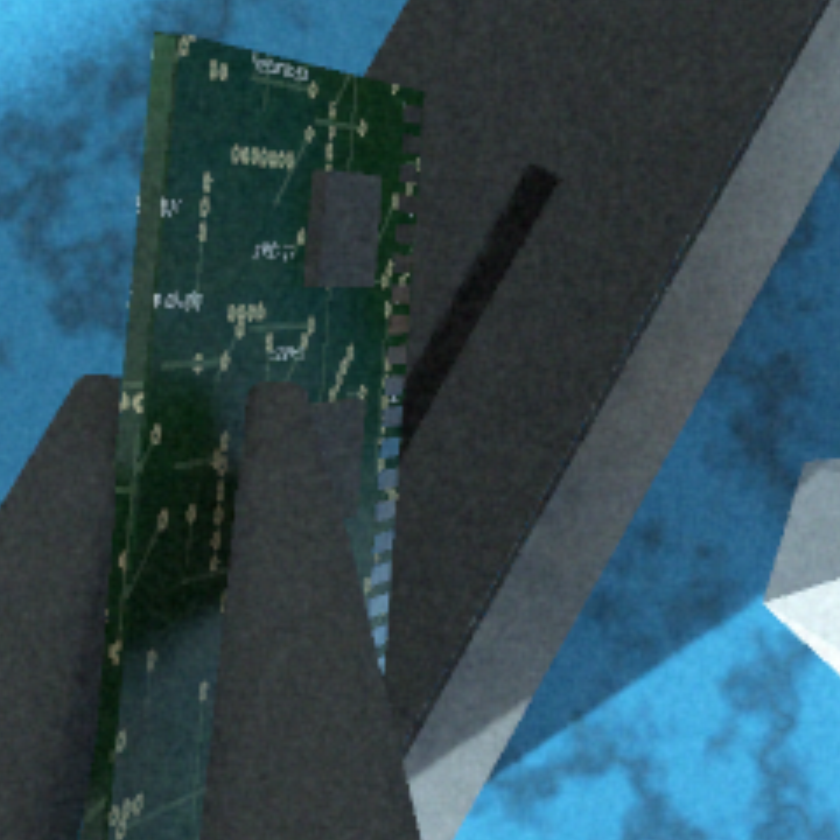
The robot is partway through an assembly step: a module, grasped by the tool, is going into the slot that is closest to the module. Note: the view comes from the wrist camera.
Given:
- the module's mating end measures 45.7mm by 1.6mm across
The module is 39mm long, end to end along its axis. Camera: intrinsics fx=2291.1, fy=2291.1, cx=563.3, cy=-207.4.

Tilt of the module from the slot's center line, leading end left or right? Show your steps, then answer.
Leading end at (390, 431)
30 mm back along its center line: (202, 463)
If it were straight, that would be at (307, 494)
The difference has a component of 107.5 px left
At about 17.95 px/mm, that's 107.5 / 17.95 = 6.0 mm
Its back end leans asin(6.0 / 30) = 12° that way, so its leading end points right
Answer: Right

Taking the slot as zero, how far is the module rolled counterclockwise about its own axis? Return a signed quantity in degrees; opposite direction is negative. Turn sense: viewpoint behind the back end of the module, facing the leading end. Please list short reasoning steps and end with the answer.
Across its leading end, its midline runs from (365, 785) to (414, 96)
Matched to the slot, that would run from (225, 727) to (554, 139)
So it's rolled about 27° counterclockwise
Answer: 27

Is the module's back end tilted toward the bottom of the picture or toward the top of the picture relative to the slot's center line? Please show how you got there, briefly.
Leading end at (390, 431)
30 mm back along its center line: (202, 463)
If it were straight, that would be at (307, 494)
The difference has a component of 28.0 px toward the top of the picture
At about 18.83 px/mm, that's 28.0 / 18.83 = 1.5 mm
Its back end leans asin(1.5 / 30) = 3° that way, so its leading end points toward the bottom of the picture
Answer: Up

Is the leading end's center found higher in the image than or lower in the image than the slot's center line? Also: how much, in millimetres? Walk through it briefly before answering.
Leading end at (390, 431), slot at (382, 454)
Gap along the axis ≈ 11.0 mm
Pushed straight in, it lands at (414, 413)
Its miss has a component of 40.6 px toward the top of the picture
Scale that way ≈ 14.29 px/mm
Offset = 40.6 / 14.29 = 2.8 mm
Answer: Higher, 2.8 mm

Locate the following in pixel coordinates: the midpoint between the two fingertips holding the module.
(188, 474)

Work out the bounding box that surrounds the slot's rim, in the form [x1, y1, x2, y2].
[202, 162, 558, 754]

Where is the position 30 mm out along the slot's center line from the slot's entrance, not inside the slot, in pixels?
(304, 517)

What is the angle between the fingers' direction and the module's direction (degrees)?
34°

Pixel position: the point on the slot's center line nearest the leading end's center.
(357, 474)
